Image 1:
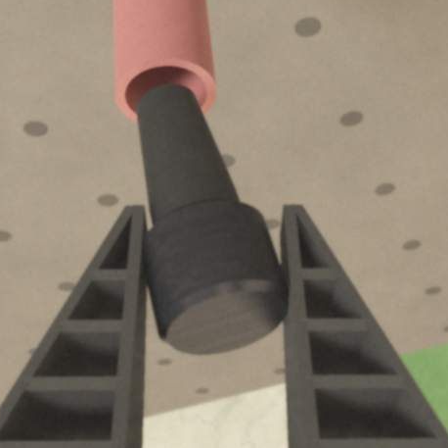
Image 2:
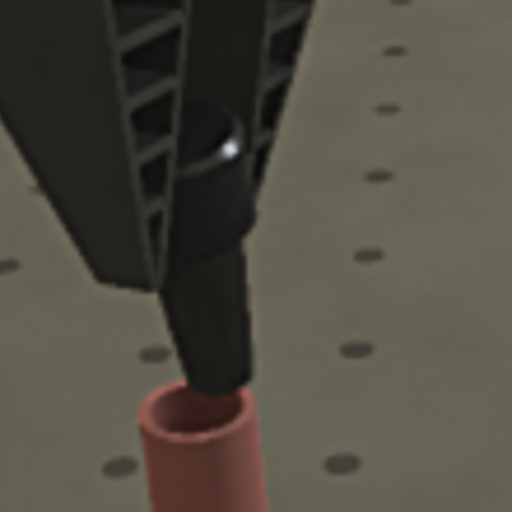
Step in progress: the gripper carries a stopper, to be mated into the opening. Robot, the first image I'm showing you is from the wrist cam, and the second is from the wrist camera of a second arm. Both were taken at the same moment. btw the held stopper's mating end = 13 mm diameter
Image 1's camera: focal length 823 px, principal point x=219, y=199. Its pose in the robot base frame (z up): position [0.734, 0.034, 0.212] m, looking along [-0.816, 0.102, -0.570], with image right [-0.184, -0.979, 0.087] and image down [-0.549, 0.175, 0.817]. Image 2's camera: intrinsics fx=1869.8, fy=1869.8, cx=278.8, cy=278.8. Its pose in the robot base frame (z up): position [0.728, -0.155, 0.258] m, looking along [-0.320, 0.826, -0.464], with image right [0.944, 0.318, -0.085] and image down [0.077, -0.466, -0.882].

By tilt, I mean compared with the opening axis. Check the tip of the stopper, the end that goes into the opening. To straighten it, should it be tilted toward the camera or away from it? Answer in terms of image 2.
Toward the camera
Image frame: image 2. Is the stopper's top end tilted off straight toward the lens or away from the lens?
Toward the lens, 8 degrees.
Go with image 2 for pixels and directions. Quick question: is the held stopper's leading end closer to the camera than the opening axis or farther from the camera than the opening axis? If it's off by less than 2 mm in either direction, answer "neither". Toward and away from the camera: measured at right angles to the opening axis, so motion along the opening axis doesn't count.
Closer
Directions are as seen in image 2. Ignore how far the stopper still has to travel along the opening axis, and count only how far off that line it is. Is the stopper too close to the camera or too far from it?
Too close
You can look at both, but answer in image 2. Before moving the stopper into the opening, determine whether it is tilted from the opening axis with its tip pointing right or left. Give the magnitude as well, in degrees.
4° right
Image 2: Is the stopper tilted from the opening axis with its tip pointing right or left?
Right
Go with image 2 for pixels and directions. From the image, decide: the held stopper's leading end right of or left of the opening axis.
Right
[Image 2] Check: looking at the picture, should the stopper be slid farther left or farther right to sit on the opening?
Farther left
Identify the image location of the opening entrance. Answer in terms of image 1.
x=166, y=94
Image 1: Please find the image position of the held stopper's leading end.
x=166, y=106
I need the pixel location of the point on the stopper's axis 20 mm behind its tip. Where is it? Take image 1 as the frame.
x=194, y=205
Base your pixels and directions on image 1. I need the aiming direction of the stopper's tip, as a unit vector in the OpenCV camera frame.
[-0.24, -0.78, 0.58]
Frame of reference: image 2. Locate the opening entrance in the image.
x=196, y=408
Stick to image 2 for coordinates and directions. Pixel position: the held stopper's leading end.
x=220, y=374
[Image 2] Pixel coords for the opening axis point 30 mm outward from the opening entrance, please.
x=173, y=220
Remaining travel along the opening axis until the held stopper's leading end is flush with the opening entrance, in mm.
6.6 mm
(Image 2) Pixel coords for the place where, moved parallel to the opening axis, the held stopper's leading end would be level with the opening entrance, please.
x=224, y=414
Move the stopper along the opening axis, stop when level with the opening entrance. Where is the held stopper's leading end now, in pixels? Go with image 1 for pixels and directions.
x=164, y=75
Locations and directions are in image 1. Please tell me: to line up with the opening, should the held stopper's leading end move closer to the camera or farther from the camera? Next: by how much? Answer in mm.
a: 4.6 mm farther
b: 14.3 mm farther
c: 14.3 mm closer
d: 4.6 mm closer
a
